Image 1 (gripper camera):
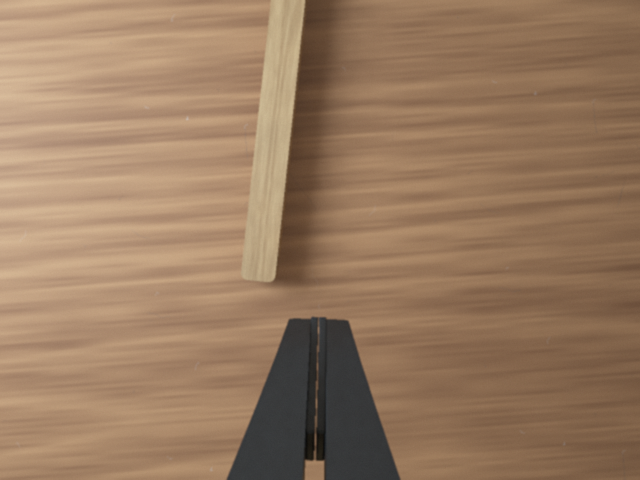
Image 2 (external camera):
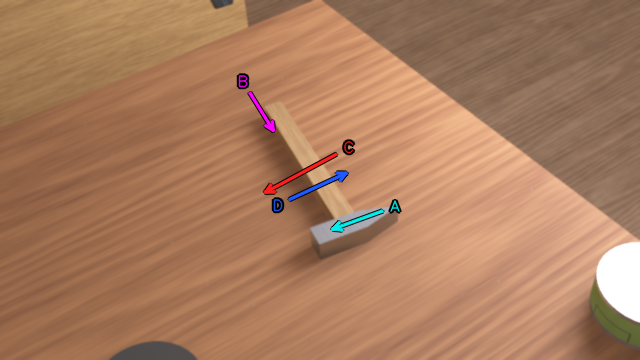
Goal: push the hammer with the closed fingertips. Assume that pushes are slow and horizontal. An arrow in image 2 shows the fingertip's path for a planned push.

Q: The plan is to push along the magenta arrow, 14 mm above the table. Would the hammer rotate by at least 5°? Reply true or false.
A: false
